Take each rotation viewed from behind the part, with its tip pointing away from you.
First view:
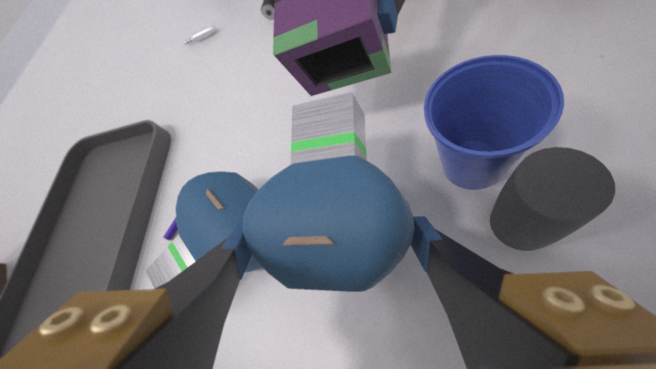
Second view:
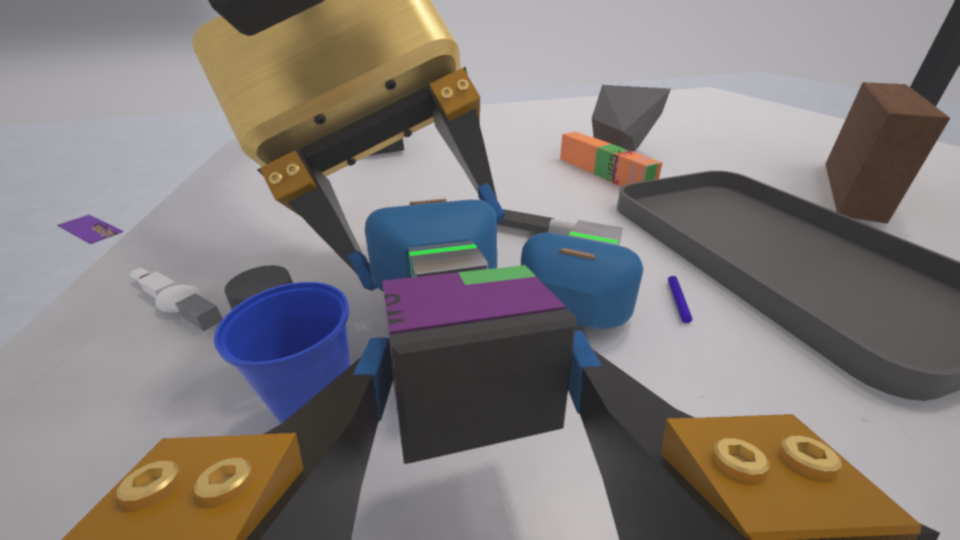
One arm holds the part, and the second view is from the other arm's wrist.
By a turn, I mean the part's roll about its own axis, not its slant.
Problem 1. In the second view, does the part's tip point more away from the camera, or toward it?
Toward
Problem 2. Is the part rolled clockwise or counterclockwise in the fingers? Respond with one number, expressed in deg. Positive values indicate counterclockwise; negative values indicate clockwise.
22
